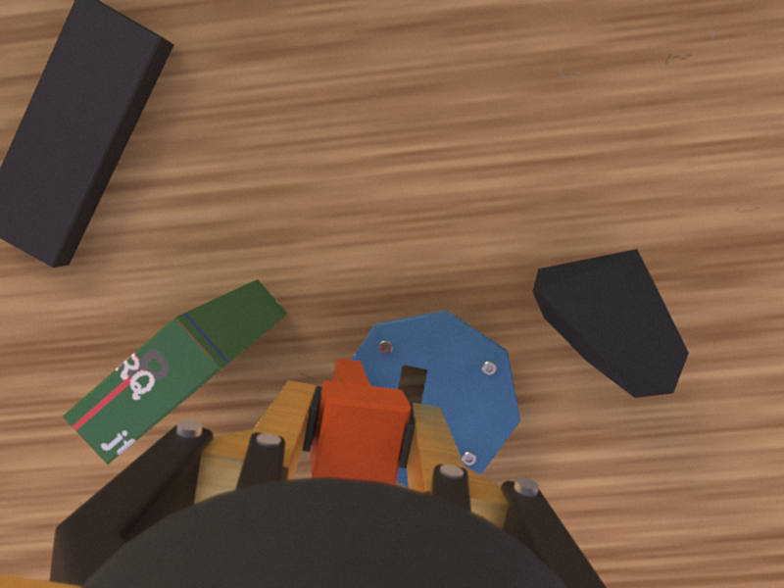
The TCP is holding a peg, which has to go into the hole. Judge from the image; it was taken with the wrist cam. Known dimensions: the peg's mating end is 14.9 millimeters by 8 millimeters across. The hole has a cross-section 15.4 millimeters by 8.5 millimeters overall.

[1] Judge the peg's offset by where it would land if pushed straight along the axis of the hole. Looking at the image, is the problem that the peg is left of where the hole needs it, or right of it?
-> It's left of it.
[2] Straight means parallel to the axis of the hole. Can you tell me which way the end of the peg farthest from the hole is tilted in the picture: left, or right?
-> Right
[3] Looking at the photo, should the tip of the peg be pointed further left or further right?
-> It should be pointed further right.
